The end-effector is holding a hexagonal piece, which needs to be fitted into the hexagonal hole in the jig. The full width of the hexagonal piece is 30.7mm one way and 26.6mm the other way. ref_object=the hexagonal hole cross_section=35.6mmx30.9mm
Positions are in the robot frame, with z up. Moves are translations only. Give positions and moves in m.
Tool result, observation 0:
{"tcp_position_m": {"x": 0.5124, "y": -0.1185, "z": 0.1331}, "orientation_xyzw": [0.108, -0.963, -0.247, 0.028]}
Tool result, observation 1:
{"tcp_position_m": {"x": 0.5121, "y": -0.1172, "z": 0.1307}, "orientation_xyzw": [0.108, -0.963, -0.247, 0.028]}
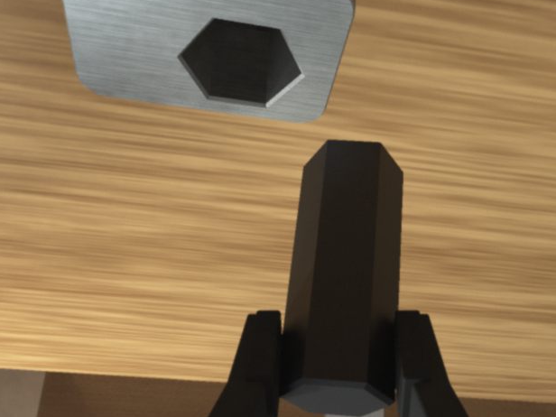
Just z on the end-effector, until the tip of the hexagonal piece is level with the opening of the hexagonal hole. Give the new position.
{"x": 0.5121, "y": -0.1172, "z": 0.1094}
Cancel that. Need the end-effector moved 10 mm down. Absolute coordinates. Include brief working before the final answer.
Now at {"x": 0.5121, "y": -0.1172, "z": 0.1307}
Move by {"x": 0.0000, "y": 0.0000, "z": -0.0100}
x: 0.5121 + 0.0000 = 0.5121
y: -0.1172 + 0.0000 = -0.1172
z: 0.1307 - 0.0100 = 0.1207
Answer: {"x": 0.5121, "y": -0.1172, "z": 0.1207}
